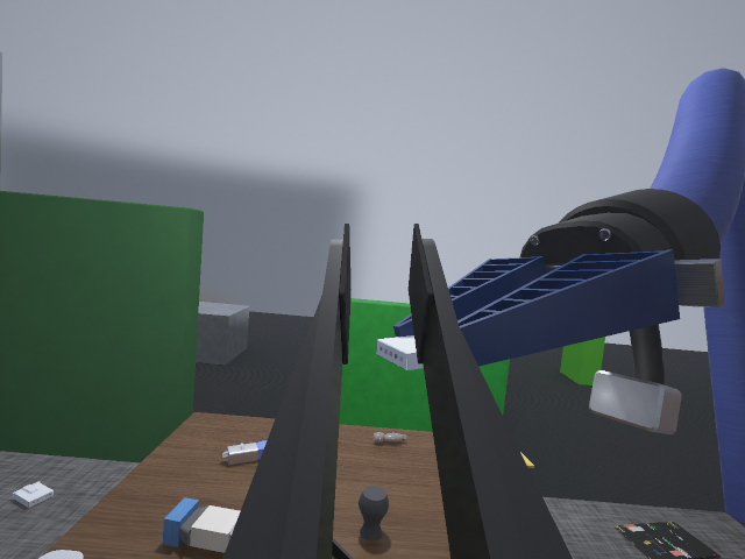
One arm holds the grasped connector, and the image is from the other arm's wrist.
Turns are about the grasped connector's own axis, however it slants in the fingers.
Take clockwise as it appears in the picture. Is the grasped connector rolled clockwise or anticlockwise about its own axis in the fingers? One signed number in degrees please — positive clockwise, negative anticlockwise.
+6

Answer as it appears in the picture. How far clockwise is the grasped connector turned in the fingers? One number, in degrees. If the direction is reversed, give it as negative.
+6

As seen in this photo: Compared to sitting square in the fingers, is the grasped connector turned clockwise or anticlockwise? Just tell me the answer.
Clockwise

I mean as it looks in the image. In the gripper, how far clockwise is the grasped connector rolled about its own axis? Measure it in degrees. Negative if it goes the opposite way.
+6
